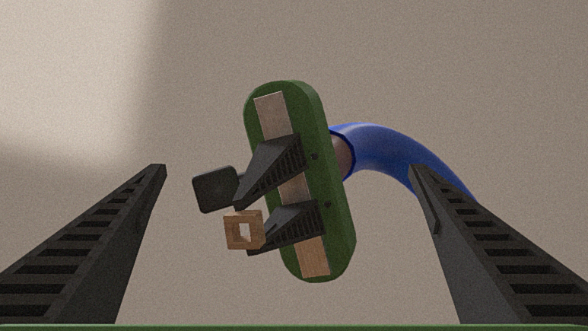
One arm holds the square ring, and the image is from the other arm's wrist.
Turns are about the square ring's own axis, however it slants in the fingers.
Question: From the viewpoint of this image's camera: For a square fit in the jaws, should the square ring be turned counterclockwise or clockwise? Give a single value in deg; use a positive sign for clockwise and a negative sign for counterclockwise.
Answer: -8
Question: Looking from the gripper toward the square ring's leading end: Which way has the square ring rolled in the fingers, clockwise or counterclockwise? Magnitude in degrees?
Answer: Counterclockwise, 8°
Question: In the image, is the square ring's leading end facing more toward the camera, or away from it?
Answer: Toward
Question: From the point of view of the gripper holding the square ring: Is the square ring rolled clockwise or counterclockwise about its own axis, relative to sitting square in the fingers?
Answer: Counterclockwise
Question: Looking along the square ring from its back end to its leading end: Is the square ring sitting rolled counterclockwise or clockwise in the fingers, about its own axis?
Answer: Counterclockwise
